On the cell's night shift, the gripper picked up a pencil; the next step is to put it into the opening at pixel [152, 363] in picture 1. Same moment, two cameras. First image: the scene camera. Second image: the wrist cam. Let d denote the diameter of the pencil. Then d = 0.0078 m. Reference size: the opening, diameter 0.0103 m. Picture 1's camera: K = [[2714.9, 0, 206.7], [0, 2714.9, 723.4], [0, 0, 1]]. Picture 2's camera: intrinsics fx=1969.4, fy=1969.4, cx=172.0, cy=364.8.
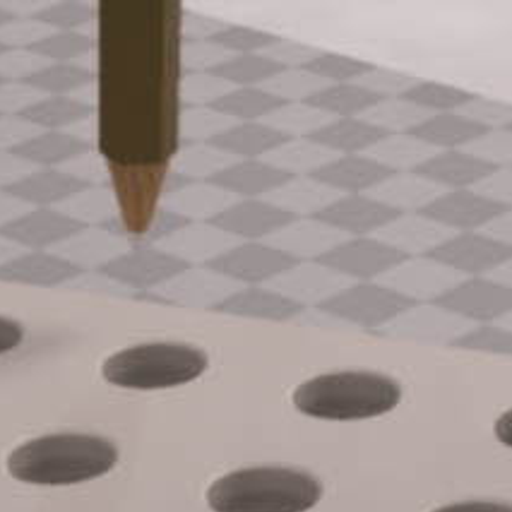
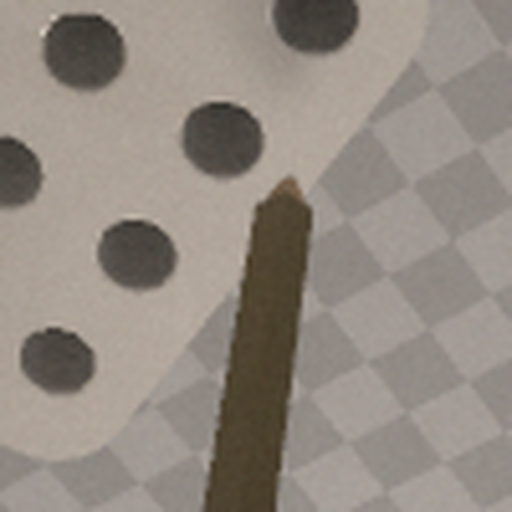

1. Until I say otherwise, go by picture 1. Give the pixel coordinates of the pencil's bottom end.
(136, 253)
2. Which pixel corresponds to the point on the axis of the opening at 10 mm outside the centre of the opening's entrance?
(146, 269)
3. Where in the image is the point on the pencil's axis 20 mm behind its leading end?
(139, 58)
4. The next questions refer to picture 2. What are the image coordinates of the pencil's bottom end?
(290, 173)
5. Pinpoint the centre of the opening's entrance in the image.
(221, 140)
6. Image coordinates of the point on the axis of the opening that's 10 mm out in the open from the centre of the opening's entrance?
(213, 177)
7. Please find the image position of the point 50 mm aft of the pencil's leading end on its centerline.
(252, 430)
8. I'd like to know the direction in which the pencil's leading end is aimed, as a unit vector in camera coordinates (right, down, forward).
[0.12, -0.59, 0.80]
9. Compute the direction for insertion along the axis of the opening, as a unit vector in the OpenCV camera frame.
[0.12, -0.53, 0.84]
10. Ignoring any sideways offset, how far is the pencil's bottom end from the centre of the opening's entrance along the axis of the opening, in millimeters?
7.8 mm
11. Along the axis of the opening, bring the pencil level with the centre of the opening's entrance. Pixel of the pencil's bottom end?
(294, 145)
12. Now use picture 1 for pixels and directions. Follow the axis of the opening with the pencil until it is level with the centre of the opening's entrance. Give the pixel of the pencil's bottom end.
(141, 324)
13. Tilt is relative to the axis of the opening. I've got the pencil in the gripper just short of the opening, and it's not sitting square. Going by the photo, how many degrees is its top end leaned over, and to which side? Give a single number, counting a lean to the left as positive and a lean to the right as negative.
-4°
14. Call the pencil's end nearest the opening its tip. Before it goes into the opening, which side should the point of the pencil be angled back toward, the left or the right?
It should be angled back toward the right.
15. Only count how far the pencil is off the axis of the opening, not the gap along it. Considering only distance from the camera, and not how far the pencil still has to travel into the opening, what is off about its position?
It is too far from the camera
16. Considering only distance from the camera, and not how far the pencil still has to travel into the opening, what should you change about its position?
Move it closer to the camera
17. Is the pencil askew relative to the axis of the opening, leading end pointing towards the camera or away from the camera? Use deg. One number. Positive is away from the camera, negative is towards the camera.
0
